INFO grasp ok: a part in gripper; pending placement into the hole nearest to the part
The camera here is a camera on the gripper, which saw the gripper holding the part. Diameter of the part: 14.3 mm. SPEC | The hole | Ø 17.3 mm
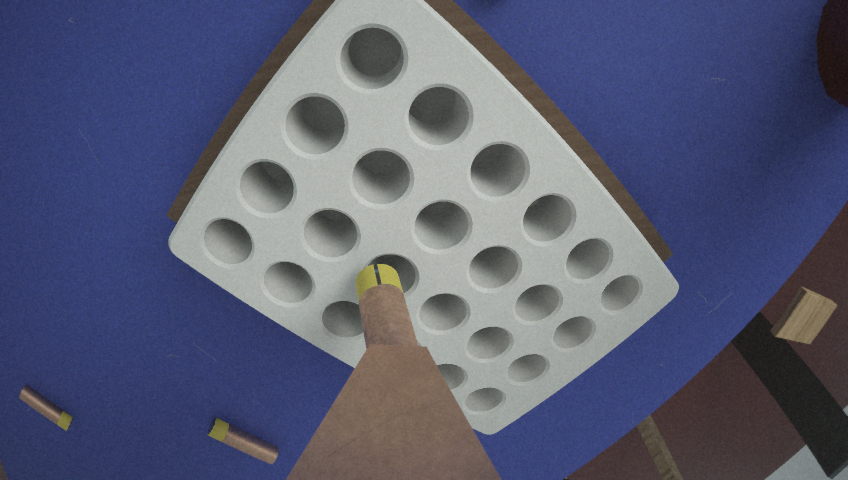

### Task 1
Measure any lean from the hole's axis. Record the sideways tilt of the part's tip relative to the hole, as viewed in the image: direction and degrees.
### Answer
Left, 9°
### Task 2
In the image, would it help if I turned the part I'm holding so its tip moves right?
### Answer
Yes
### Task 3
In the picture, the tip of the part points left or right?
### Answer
left
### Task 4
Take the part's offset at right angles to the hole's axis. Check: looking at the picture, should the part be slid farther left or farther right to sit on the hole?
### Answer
Farther right
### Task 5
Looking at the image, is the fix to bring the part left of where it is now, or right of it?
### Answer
The fix is to bring it right.
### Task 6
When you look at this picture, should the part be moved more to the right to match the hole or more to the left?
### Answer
right
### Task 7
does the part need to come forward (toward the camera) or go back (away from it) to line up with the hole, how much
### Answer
back, 1.2 mm
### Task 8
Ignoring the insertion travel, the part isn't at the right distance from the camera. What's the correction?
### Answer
Move it farther from the camera.
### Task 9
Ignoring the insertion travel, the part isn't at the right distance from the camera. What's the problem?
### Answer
It's too close to the camera.
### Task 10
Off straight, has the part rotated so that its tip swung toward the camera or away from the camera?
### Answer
Toward the camera
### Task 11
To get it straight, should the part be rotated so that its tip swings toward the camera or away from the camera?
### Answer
Away from the camera
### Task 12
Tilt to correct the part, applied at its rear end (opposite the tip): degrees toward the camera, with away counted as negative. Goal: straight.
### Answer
5°
